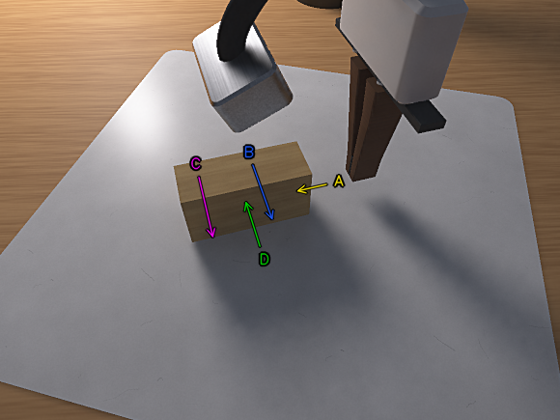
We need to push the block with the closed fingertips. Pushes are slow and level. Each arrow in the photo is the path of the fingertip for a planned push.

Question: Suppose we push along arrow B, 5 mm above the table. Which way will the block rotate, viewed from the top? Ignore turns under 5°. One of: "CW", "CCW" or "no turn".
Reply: CW
